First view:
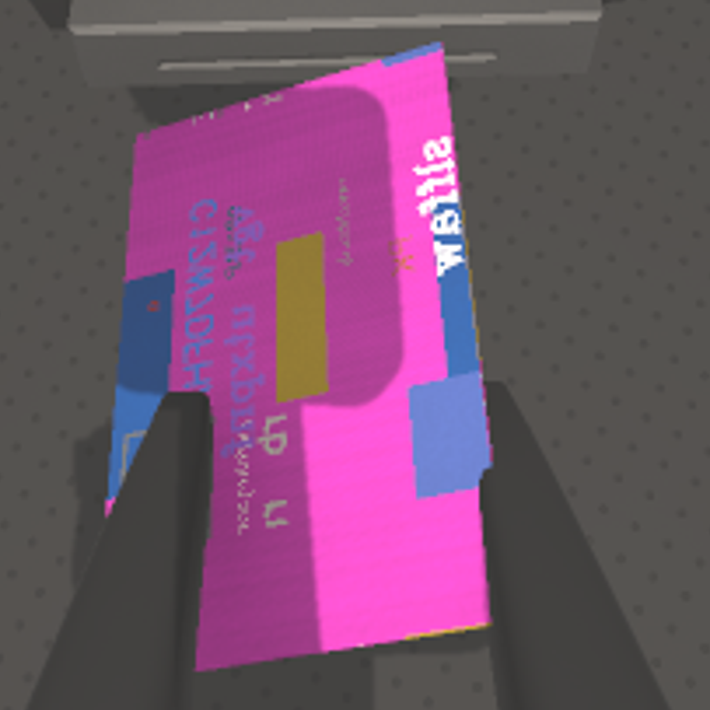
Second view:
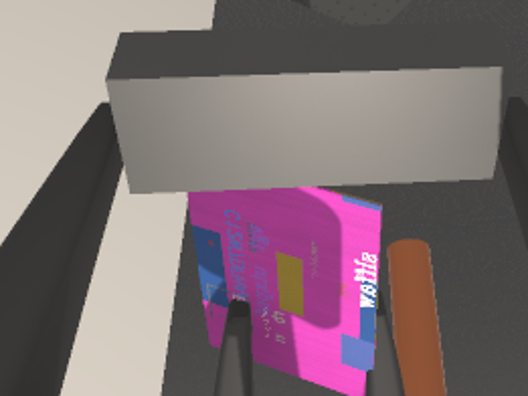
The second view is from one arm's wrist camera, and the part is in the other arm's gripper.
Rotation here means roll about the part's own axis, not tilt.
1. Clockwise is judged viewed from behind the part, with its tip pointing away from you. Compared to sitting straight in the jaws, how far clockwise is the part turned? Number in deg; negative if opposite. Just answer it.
-23
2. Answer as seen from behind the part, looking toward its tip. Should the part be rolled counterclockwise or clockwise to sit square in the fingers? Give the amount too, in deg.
23 degrees clockwise
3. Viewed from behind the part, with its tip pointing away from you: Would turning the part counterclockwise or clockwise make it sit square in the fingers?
clockwise
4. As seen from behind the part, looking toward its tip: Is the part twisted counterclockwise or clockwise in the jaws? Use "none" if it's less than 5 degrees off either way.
counterclockwise
